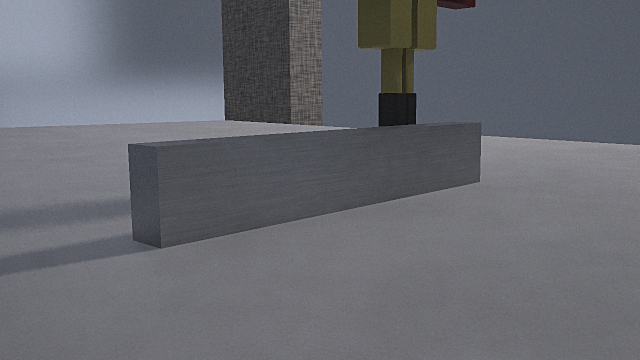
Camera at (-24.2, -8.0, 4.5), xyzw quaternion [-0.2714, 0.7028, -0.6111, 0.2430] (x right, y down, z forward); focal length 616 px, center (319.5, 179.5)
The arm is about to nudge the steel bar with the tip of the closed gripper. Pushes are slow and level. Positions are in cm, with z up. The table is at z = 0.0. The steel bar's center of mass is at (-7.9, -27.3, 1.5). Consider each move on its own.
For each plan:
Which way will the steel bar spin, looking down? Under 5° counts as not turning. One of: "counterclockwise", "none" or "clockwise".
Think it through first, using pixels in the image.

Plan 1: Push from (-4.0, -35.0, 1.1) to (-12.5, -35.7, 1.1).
Center of mass: (347, 167)
Path: (383, 157) to (541, 167)
Looking along the push, its line passes 8.0 cm left of the center of mass.
Pushing on the left turns it clockwise.
Answer: clockwise

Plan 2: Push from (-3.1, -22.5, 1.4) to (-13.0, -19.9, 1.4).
Center of mass: (347, 167)
Path: (182, 173) to (317, 212)
Looking along the push, its line passes 5.8 cm right of the center of mass.
Pushing on the right turns it counterclockwise.
Answer: counterclockwise

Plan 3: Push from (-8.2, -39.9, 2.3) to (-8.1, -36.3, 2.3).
Center of mass: (347, 167)
Path: (498, 133) to (464, 137)
The line of the push goes through the center of mass.
That leaves almost no lever to turn it.
Answer: none
